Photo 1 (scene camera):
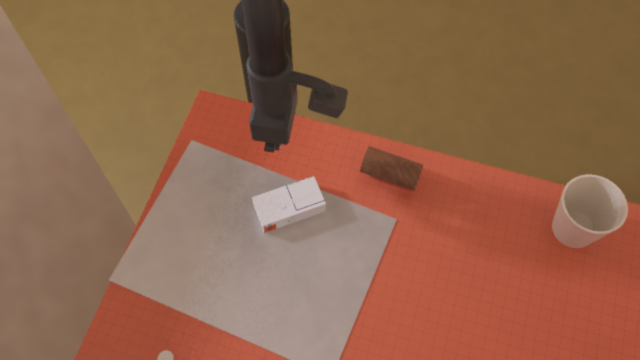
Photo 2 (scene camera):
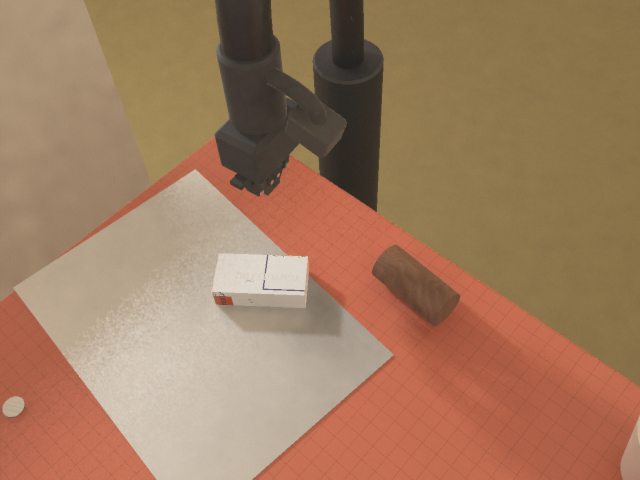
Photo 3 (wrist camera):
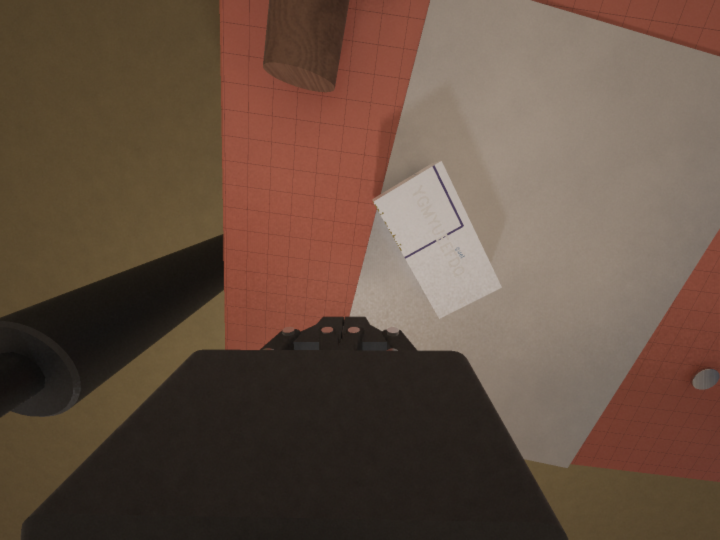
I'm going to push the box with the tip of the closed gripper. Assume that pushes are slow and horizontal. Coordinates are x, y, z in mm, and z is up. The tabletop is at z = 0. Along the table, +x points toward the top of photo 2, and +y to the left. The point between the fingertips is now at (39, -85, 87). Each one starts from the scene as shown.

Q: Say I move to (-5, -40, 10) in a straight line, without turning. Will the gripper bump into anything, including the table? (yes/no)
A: yes

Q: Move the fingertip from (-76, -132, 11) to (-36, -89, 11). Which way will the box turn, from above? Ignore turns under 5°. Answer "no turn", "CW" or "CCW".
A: CCW

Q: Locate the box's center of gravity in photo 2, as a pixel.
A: (261, 280)

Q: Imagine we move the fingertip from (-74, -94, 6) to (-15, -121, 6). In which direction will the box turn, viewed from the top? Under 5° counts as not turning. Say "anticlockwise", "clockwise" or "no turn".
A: anticlockwise

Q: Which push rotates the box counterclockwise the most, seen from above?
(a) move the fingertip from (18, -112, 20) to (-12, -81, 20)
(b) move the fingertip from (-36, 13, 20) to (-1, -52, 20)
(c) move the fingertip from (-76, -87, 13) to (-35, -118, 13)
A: (c)
